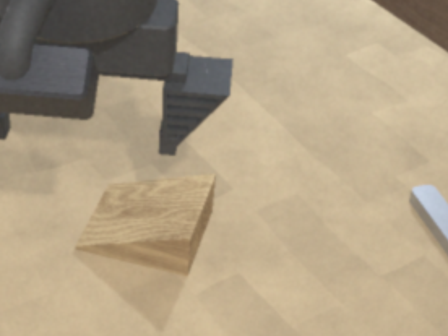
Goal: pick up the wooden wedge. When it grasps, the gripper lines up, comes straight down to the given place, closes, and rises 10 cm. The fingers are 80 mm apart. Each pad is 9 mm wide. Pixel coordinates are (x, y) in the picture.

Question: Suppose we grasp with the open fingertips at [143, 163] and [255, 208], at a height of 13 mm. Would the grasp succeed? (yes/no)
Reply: no
